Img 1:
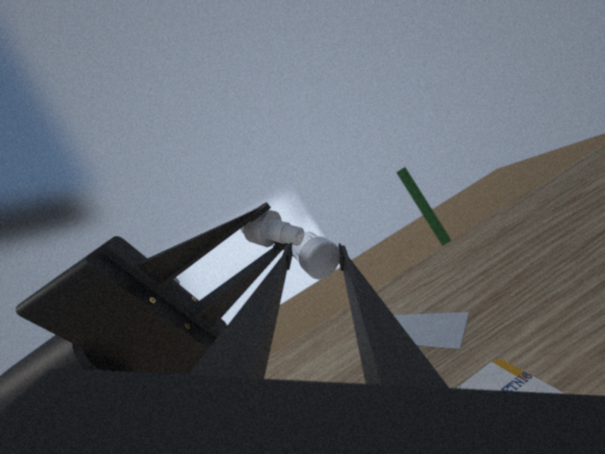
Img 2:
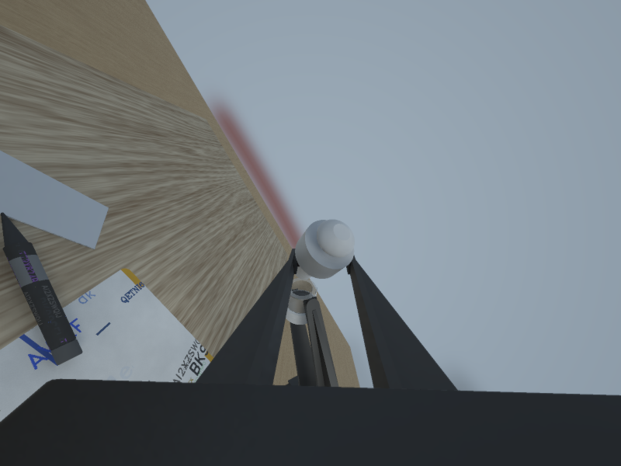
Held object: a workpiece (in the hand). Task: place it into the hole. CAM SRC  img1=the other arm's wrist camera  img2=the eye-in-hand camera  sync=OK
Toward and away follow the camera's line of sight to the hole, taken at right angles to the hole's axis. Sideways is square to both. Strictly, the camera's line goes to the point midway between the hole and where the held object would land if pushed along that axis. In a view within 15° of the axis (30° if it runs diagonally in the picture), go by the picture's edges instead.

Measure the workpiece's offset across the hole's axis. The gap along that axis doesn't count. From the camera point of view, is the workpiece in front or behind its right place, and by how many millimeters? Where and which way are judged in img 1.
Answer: Behind, 1.2 mm
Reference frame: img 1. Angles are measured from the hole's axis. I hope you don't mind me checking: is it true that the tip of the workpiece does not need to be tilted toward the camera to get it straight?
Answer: No
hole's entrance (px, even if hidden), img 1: (305, 246)
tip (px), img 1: (300, 236)
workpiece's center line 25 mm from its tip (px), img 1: (275, 230)
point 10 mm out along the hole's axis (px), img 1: (299, 241)
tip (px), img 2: (302, 270)
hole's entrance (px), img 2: (301, 287)
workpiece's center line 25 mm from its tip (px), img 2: (316, 257)
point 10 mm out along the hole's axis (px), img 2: (302, 278)
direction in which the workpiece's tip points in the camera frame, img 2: [-0.38, 0.48, 0.79]
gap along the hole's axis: 14.6 mm
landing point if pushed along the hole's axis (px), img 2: (301, 284)
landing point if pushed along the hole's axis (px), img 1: (308, 243)
